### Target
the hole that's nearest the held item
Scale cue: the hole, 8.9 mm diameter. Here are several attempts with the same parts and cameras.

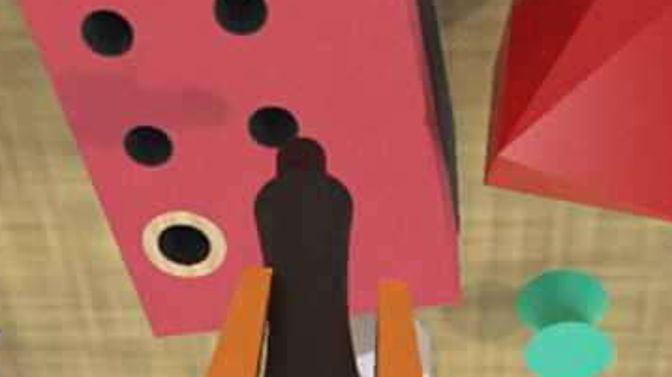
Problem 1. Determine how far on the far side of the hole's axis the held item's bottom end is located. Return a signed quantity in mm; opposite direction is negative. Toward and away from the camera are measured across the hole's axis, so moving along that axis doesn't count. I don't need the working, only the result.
-5
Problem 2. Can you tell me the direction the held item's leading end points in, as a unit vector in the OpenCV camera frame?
[-0.03, -0.64, 0.76]

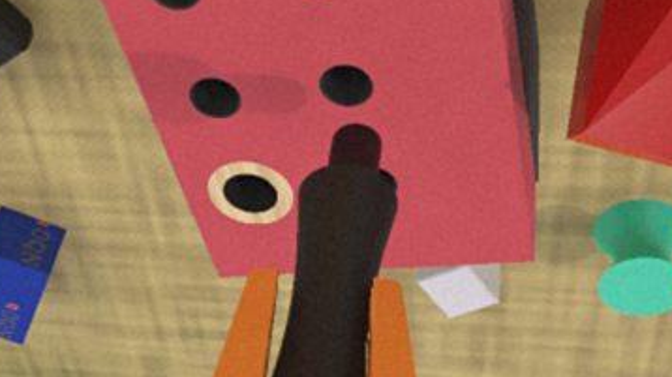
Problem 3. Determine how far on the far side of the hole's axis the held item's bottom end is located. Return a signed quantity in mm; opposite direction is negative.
+2
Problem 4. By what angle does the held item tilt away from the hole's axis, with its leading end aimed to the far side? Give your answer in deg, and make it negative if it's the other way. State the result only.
+2
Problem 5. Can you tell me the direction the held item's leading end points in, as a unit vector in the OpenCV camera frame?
[0.14, -0.71, 0.69]
